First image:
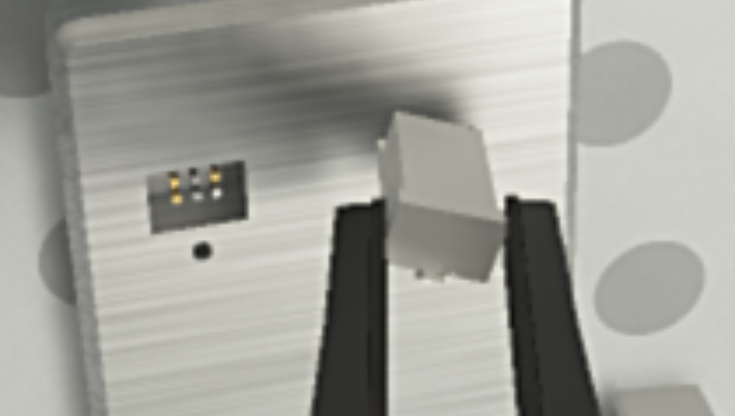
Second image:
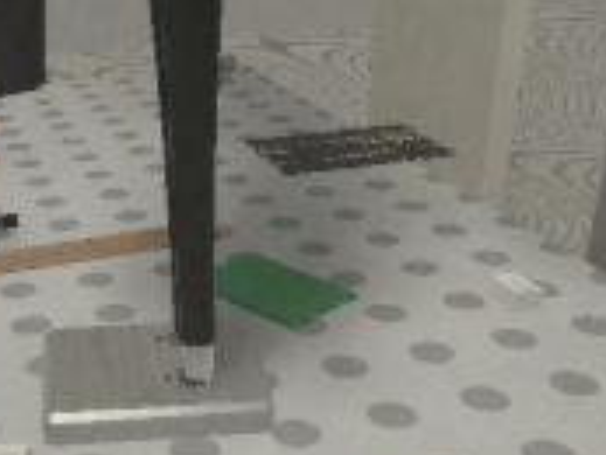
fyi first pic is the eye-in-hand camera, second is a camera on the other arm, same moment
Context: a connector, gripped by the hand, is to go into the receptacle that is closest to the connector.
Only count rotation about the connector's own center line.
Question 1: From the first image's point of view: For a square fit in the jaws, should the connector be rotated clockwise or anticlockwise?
anticlockwise
